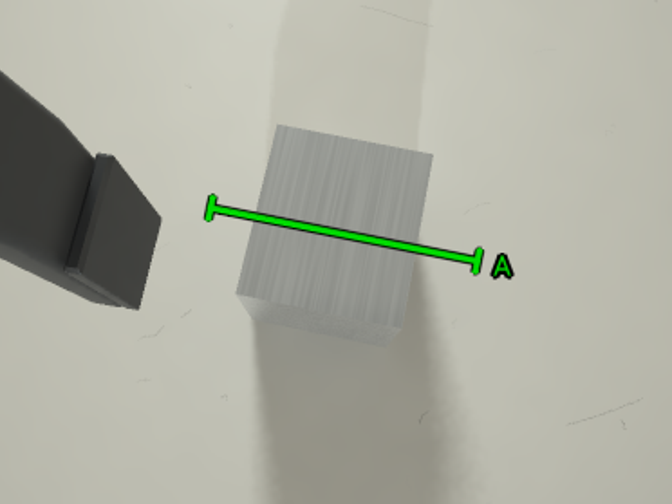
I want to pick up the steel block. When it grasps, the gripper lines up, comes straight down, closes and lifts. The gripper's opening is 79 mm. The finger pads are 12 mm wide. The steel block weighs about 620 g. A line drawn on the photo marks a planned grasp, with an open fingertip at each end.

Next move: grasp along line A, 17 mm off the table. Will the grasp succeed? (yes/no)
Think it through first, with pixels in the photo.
Open fingertips: (210, 207) and (477, 261)
Way in: clear.
The fingers overlap it by 23 mm from their tips.
Width at the pads: 41 mm
Once gripped, the pads press on it head-on.
Weight: about 620 g
Center of mass: (335, 243), 4 mm horizontally from the middle of where it's gripped
The pads can hold that.
Answer: yes
